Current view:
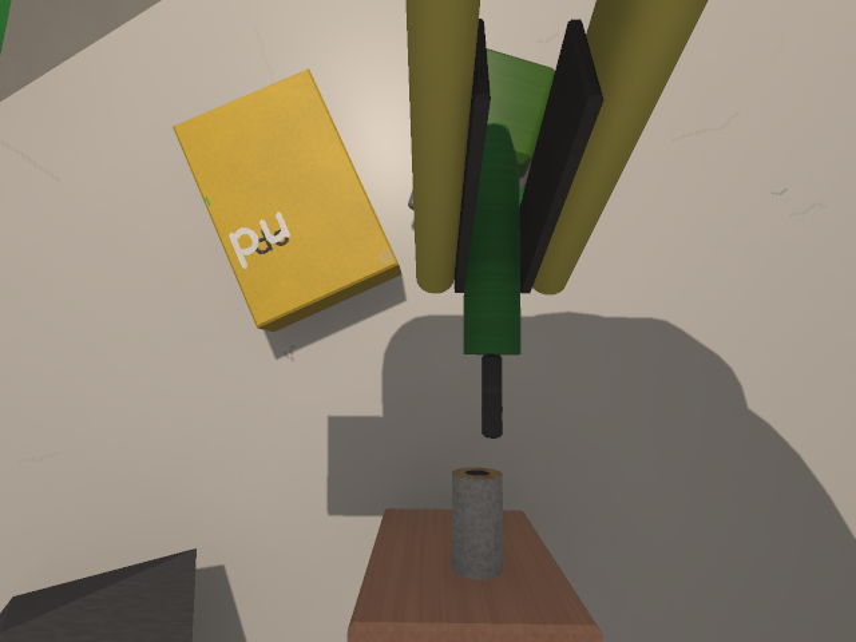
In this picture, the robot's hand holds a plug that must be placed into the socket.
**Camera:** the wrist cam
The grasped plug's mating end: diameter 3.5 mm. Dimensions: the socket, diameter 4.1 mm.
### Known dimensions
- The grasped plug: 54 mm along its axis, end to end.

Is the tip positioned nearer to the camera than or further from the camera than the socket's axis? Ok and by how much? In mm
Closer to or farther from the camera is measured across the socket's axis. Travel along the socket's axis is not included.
Further, 1 mm

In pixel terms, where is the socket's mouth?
(477, 473)

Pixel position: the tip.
(492, 437)

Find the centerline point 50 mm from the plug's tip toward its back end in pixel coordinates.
(491, 154)

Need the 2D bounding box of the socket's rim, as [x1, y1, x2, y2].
[464, 470, 489, 476]

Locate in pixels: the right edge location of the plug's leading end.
(499, 437)

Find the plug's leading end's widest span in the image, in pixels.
15 px

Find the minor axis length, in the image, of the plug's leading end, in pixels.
2 px

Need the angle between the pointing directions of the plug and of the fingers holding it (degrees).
67°

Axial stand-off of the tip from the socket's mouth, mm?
6 mm

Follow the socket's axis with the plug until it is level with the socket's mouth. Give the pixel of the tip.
(492, 472)

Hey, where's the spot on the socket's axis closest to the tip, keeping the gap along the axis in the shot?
(477, 437)
